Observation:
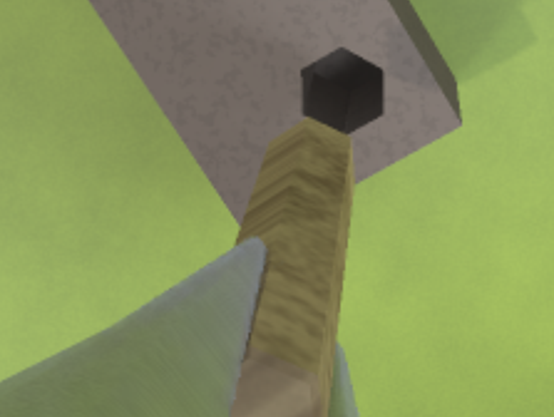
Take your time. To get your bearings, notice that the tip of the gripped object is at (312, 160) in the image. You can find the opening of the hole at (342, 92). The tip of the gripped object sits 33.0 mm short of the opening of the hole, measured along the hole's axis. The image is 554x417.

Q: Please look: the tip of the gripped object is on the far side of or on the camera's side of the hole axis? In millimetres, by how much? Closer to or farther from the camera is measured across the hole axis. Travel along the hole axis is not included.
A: 2.0 mm to the far side
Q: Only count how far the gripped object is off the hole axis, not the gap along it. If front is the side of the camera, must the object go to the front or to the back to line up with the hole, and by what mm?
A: To the front, 2.0 mm.
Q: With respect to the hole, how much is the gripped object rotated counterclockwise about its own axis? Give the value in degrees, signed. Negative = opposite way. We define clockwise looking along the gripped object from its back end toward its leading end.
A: 4
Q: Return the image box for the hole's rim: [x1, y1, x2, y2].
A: [301, 49, 383, 134]
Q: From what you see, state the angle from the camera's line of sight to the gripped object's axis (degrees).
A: 19
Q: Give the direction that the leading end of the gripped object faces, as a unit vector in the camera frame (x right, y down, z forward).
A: [0.00, -0.30, 0.95]
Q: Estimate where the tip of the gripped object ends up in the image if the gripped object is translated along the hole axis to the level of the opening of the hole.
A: (325, 100)
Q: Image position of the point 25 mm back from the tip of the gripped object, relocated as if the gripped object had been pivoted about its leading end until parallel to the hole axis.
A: (299, 220)
